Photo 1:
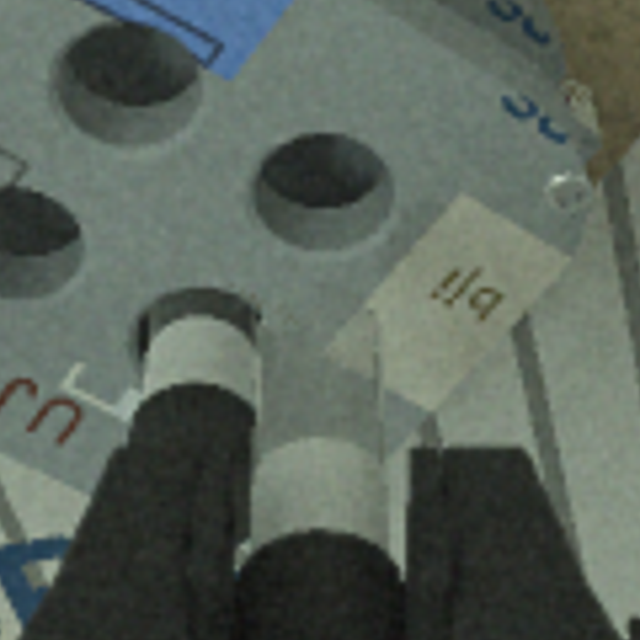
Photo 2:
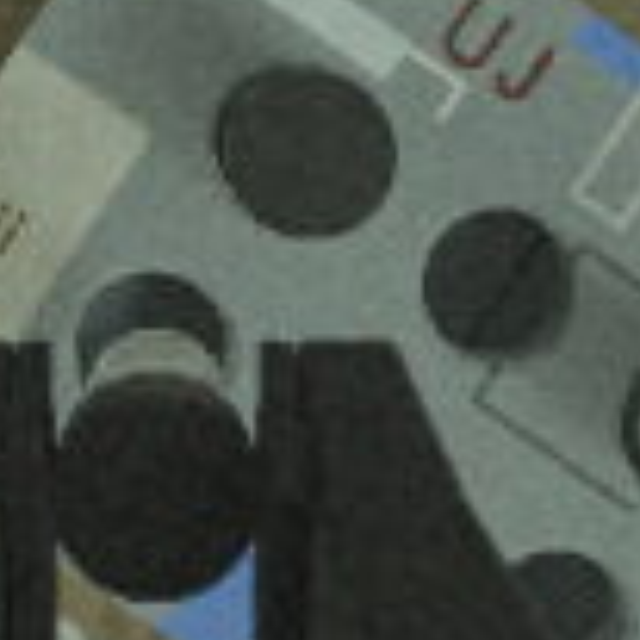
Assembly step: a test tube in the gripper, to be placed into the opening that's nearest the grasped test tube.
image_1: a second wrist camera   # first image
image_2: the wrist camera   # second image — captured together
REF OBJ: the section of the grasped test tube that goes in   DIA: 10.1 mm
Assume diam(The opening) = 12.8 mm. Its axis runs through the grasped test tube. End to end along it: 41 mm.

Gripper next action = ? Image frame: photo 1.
It's lined up and straight, so guide it straight in.
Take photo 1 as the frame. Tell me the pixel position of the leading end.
(319, 328)
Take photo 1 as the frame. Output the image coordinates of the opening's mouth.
(323, 198)
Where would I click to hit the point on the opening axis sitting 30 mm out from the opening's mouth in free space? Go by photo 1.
(324, 412)
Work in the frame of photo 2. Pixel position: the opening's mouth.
(151, 350)
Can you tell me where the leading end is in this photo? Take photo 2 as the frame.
(155, 394)
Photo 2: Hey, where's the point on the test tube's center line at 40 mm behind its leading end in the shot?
(155, 497)
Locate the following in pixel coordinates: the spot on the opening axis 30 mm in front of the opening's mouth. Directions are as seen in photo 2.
(150, 405)
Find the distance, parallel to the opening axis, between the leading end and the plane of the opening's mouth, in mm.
20.1 mm
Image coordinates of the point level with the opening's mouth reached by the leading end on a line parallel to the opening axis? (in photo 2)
(155, 359)
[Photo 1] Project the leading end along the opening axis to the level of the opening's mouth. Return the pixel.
(319, 192)
